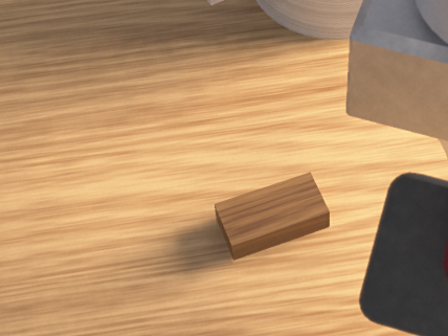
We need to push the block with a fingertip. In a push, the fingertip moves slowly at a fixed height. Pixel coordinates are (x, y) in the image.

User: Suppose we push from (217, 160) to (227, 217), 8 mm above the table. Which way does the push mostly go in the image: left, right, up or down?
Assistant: down

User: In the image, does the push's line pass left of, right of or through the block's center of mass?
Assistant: Left of it

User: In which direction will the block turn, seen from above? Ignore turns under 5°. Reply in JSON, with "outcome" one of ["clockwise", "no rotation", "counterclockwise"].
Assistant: {"outcome": "counterclockwise"}
